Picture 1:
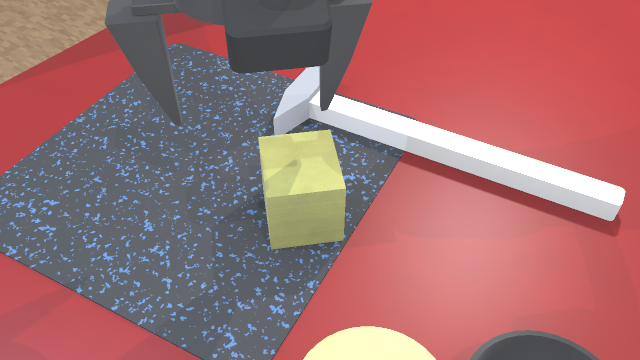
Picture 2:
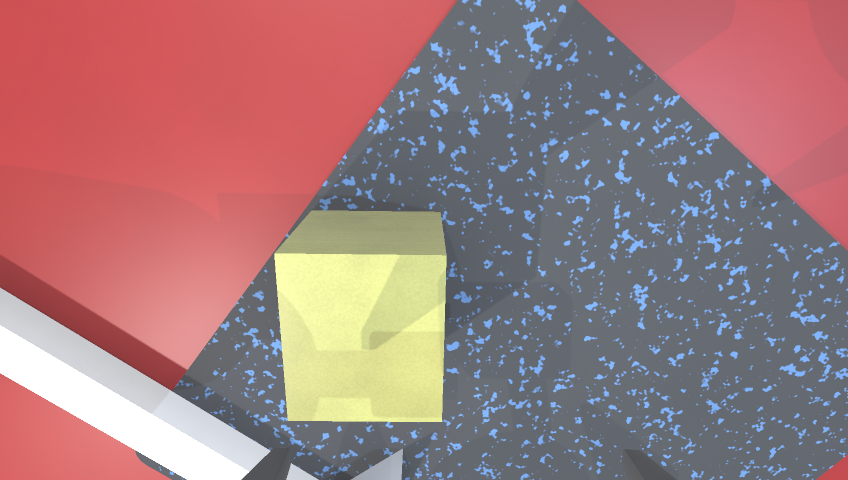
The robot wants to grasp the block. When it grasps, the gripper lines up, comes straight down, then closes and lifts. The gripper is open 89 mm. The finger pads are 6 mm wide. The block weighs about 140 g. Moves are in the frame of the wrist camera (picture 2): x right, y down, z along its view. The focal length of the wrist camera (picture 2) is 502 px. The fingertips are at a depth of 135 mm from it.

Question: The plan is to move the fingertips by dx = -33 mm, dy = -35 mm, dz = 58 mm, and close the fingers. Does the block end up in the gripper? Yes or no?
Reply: Yes
